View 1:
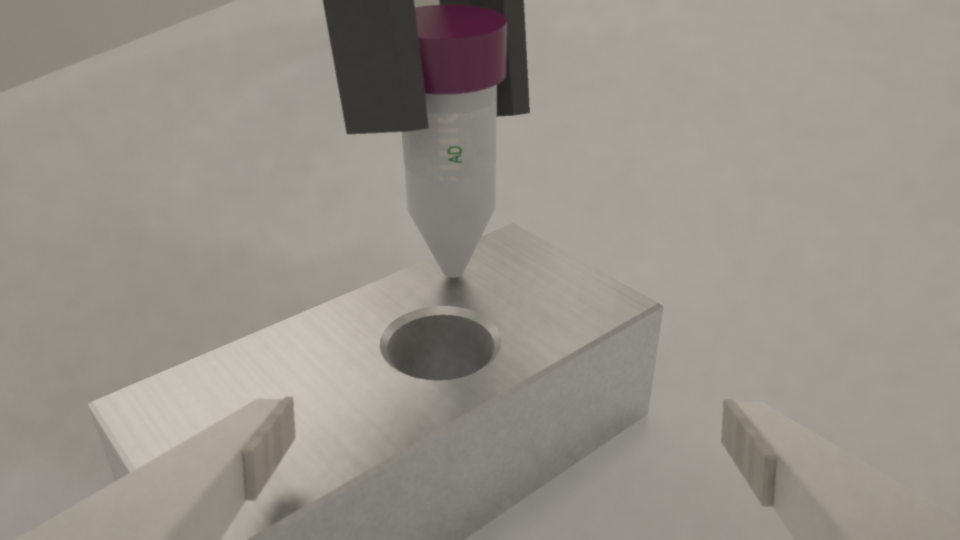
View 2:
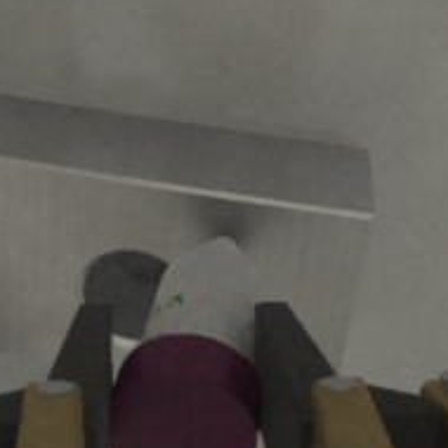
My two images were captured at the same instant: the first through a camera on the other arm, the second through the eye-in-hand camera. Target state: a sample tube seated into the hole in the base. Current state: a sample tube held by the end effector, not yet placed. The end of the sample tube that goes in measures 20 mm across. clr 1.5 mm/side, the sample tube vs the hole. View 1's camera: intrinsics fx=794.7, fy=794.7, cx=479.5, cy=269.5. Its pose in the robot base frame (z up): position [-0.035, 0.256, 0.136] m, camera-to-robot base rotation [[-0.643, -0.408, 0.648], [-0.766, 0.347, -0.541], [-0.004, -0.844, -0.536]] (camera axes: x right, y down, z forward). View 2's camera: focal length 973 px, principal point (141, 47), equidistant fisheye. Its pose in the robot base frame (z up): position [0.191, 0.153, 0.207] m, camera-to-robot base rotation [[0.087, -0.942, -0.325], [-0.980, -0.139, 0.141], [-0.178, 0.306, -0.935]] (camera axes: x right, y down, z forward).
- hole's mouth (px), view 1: (440, 340)
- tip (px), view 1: (453, 271)
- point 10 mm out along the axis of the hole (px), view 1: (439, 301)
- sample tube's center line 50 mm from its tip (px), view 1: (447, 64)
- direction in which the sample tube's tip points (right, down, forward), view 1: [0.01, 0.84, 0.55]
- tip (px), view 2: (223, 247)
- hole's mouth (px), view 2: (132, 301)
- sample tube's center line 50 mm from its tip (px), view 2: (187, 400)
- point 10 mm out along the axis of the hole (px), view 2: (123, 326)
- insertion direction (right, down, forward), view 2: [0.18, -0.31, 0.94]
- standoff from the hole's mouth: 1 mm
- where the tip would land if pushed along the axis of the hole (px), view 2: (224, 243)
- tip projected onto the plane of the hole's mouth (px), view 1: (453, 276)

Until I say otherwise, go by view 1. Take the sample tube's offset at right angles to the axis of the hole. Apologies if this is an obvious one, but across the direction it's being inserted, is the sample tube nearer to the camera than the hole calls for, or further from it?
further

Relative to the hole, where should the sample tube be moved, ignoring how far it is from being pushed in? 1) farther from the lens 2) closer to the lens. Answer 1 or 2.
2

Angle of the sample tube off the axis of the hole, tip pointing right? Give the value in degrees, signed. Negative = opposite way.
0
